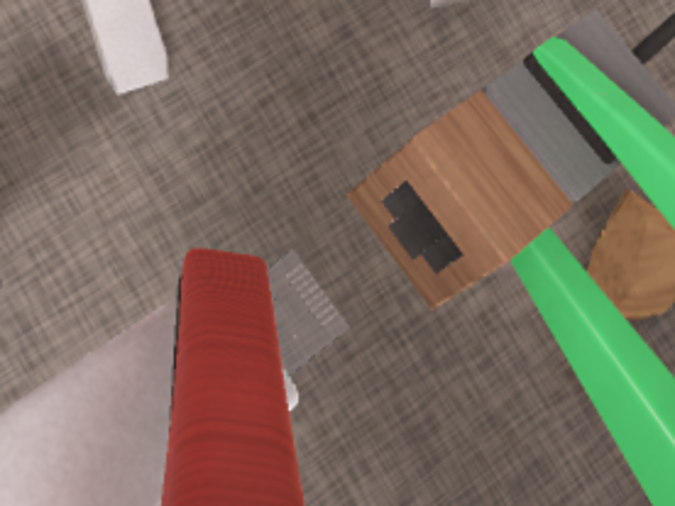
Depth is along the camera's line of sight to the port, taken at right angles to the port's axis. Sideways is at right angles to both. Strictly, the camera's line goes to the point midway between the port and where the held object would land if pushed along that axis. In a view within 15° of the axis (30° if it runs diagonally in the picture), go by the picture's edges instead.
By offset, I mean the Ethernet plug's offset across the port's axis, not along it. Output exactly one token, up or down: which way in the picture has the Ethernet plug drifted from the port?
up

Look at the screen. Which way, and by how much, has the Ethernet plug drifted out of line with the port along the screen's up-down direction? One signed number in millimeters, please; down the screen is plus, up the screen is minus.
-2 mm

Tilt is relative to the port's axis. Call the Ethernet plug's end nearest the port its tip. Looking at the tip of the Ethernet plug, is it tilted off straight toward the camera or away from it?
Away

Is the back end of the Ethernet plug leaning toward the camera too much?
Yes
